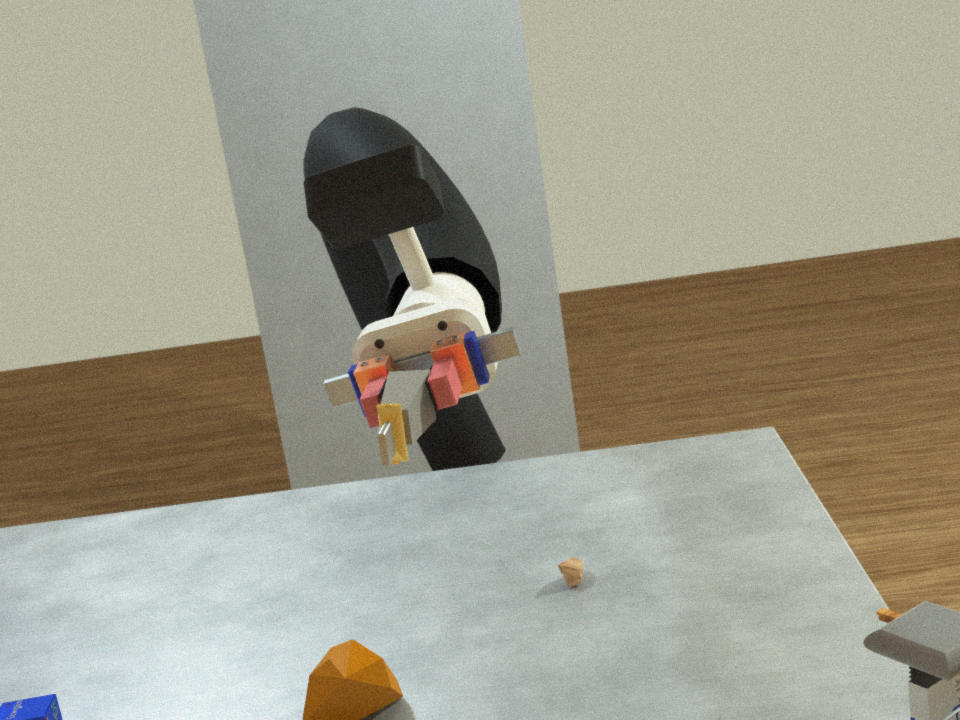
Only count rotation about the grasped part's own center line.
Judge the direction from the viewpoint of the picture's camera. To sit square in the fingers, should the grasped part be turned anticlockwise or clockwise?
Anticlockwise
